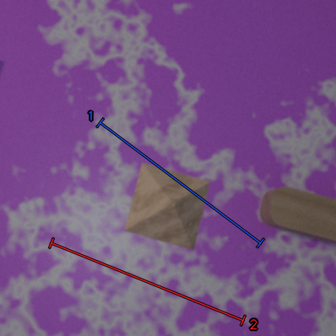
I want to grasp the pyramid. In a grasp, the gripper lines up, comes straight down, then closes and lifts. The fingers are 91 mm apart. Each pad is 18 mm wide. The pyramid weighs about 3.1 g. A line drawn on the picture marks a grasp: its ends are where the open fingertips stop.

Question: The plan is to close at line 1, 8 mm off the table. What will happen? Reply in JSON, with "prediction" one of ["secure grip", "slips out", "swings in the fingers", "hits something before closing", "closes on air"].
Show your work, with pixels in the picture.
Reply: Open fingertips: (100, 122) and (260, 243)
Way in: clear.
The fingers overlap it by 4 mm from their tips.
They meet a corner or a slope.
That's too steep for friction to hold.
Answer: {"prediction": "slips out"}
